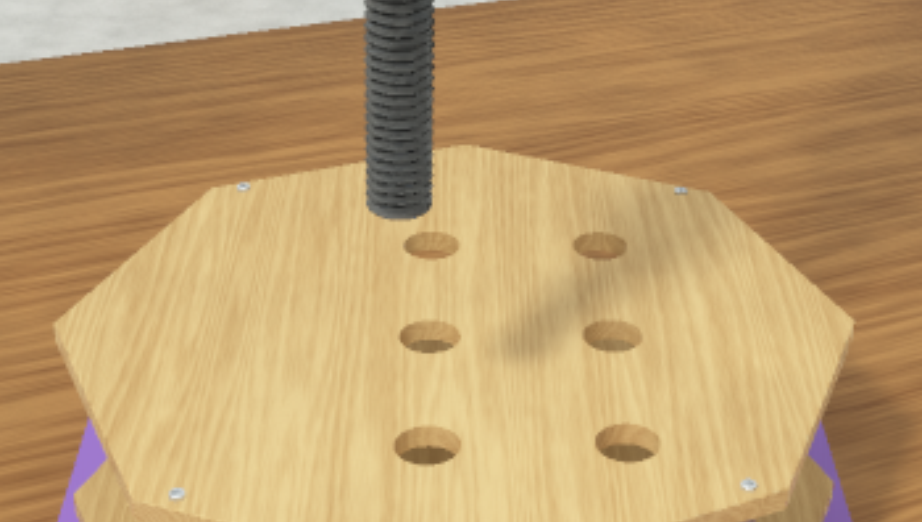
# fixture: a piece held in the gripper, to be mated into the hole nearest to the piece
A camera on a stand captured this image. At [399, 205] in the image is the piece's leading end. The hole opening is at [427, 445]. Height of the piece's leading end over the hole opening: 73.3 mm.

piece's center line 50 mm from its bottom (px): [399, 11]
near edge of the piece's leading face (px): [399, 220]
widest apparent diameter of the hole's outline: 67 px
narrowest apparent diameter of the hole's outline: 39 px
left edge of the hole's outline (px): [393, 446]
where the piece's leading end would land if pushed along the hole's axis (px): [401, 455]
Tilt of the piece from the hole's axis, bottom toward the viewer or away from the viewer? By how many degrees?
away, 1 deg
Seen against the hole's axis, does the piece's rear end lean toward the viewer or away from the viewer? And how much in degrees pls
toward, 1 deg
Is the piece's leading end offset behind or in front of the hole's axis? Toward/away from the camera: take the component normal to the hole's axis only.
in front
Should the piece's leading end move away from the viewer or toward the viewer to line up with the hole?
away
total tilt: 1 deg
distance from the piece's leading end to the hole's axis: 7.9 mm
